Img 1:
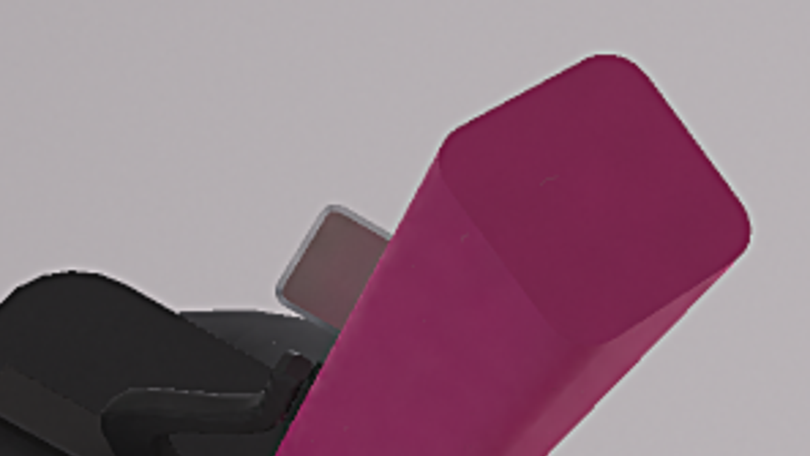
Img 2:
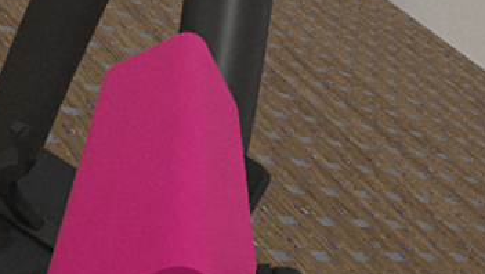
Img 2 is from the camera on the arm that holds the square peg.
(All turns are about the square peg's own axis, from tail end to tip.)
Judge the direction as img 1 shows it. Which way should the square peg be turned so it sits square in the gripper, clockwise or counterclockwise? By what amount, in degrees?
25 degrees counterclockwise
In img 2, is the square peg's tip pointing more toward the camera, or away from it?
Away
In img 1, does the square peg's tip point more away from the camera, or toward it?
Toward
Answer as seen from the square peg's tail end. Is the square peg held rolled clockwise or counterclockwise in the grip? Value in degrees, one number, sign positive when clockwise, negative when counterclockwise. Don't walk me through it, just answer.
-25
